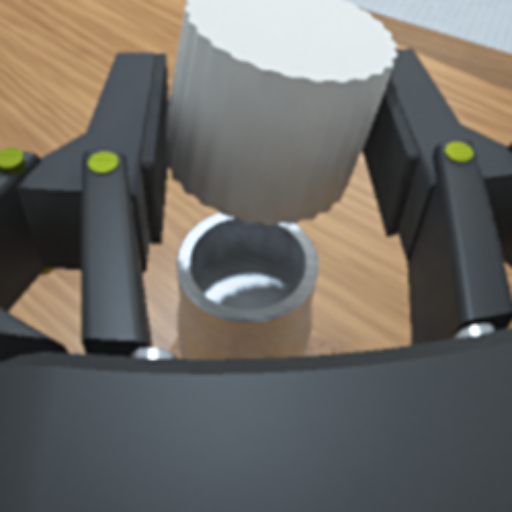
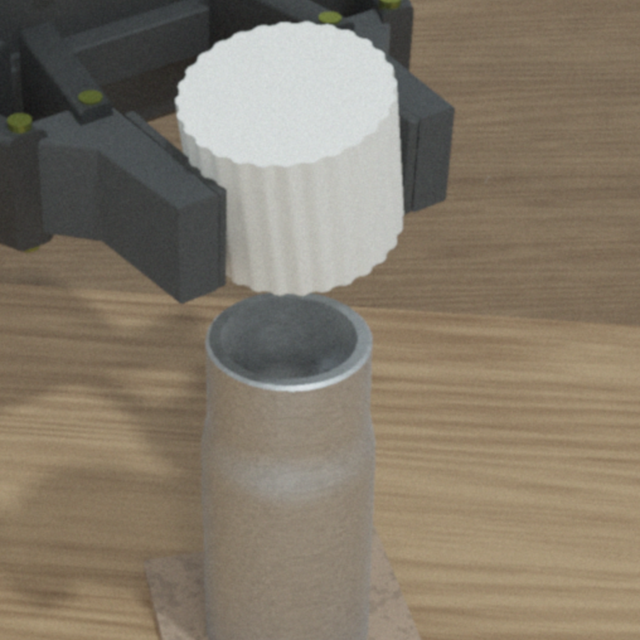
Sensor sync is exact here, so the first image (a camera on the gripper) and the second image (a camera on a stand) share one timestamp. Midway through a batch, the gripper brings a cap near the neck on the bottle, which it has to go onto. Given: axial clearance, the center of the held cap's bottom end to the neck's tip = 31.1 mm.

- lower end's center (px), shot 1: (256, 157)
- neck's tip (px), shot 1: (247, 260)
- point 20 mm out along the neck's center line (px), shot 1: (250, 209)
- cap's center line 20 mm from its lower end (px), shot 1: (278, 77)
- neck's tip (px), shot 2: (288, 336)
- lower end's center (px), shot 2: (299, 220)
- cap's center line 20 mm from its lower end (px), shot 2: (290, 142)
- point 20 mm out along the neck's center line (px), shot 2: (289, 255)
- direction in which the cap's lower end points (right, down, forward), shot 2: [0.12, 0.66, 0.74]
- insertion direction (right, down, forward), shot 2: [0.03, 0.80, 0.60]
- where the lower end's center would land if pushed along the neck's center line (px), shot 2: (298, 350)
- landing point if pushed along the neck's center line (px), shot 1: (251, 244)

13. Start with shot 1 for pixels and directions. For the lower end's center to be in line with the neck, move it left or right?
left

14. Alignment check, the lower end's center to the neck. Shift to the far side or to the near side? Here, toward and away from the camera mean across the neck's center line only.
near side

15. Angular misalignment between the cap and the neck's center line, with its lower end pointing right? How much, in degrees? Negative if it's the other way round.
-10.0

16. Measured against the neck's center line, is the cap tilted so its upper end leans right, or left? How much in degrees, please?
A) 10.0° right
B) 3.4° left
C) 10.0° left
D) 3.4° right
A

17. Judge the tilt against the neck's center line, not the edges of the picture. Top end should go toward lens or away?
toward

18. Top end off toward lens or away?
away

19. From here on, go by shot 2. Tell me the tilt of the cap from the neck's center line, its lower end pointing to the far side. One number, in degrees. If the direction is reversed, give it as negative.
+11.2

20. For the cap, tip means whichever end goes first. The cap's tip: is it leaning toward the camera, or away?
away
